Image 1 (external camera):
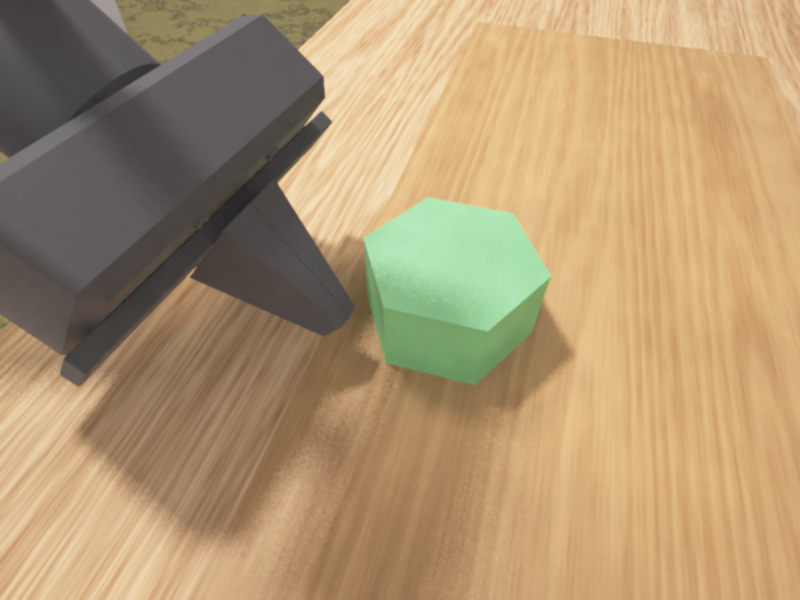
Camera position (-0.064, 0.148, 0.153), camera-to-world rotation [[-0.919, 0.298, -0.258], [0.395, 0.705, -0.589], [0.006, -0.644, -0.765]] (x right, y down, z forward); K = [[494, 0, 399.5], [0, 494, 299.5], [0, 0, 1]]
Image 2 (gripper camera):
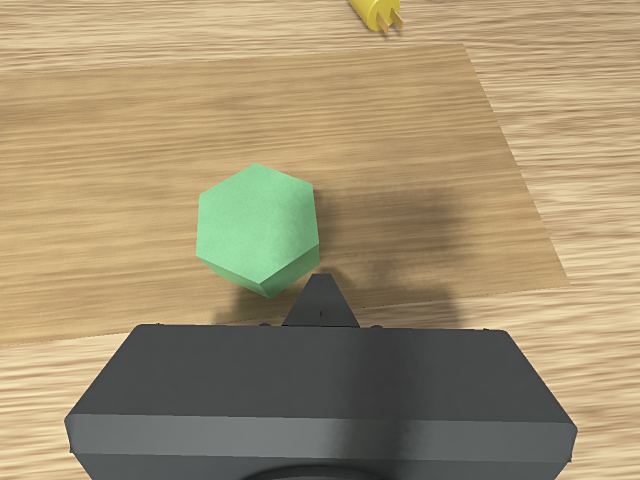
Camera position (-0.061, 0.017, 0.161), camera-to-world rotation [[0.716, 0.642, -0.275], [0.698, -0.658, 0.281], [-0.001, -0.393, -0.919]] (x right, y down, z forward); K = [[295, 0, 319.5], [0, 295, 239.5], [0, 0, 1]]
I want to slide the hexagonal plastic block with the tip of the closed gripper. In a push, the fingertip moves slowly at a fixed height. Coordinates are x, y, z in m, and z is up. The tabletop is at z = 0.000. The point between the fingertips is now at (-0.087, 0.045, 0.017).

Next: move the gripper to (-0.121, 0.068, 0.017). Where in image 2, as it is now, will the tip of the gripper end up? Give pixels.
(306, 212)

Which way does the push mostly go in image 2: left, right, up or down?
up

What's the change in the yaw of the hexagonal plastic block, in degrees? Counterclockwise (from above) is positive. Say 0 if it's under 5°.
38

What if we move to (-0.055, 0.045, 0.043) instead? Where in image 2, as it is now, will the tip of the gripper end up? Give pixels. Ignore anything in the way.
(380, 323)

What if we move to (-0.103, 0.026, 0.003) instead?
(275, 294)

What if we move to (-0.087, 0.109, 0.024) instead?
(405, 196)

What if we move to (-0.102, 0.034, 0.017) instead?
(285, 279)

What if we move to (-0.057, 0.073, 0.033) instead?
(415, 277)

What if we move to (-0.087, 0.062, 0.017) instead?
(345, 260)
